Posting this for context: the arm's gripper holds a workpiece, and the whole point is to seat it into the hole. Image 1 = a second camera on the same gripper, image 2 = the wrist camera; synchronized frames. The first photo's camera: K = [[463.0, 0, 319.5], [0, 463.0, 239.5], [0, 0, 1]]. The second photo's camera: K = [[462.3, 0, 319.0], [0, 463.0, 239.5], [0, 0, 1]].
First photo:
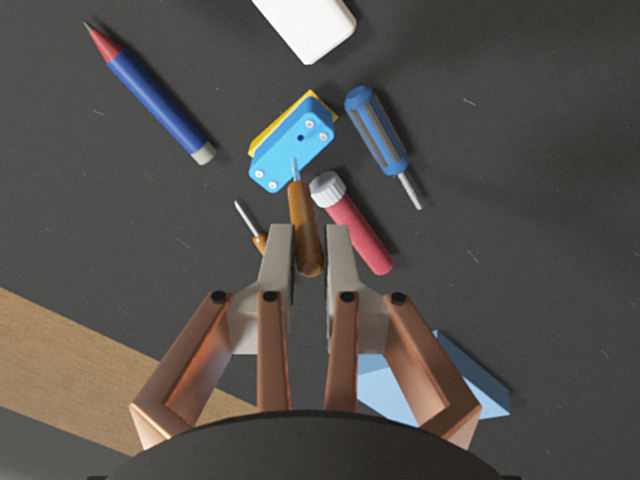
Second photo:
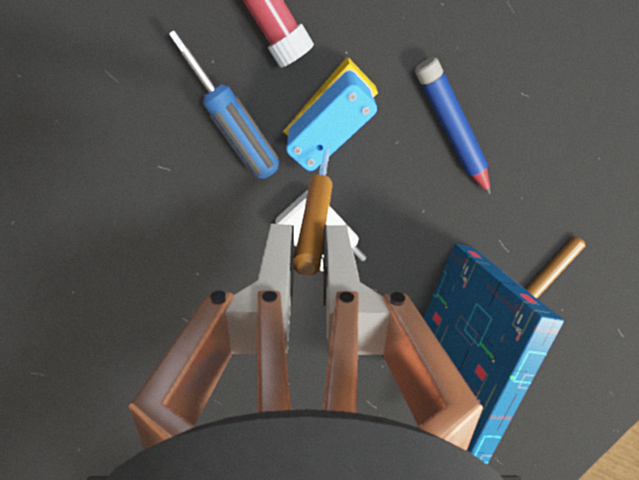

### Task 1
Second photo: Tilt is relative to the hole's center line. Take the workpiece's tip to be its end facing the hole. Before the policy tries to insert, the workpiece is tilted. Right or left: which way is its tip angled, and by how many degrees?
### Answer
Right, 5.9 degrees
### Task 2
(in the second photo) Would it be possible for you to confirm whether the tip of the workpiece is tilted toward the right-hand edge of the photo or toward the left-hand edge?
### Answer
It is tilted toward the right-hand edge.
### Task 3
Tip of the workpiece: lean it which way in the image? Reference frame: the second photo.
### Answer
Left
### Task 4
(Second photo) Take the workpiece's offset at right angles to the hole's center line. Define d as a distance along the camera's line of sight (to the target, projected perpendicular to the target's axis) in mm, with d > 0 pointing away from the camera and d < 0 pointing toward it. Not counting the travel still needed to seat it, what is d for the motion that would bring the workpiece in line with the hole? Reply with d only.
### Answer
5.1
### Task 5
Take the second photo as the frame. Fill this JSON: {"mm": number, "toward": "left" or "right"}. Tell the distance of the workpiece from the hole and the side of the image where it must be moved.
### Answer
{"mm": 3.9, "toward": "left"}
